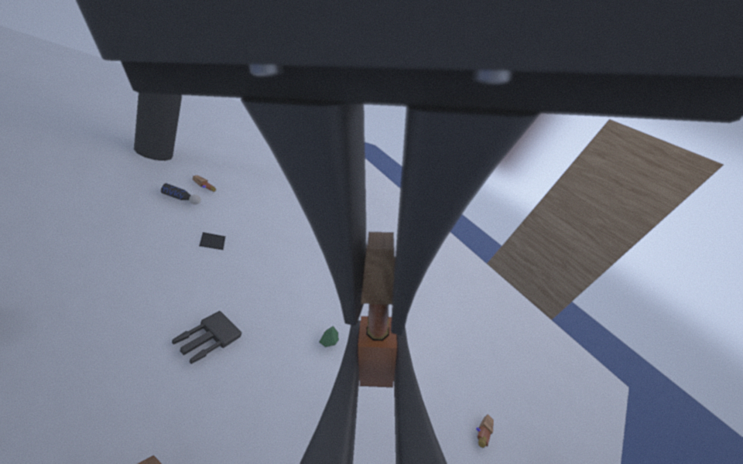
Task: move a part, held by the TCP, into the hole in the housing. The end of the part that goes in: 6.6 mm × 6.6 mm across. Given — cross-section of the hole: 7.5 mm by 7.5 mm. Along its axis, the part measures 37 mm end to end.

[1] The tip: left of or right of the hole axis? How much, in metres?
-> 0.000 m
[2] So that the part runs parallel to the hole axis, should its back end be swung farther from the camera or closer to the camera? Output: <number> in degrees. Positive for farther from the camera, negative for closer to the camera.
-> 0.0
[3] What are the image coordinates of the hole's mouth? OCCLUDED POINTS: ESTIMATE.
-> (377,331)
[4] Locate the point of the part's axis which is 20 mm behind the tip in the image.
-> (379,286)
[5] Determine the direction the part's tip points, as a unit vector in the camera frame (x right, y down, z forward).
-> [-0.01, 0.83, 0.56]
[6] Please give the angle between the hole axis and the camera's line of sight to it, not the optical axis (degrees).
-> 36.8
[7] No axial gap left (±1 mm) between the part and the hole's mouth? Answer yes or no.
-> yes
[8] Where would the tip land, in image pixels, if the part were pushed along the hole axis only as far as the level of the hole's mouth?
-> (377,330)
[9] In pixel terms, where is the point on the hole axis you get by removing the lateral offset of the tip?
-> (377,330)
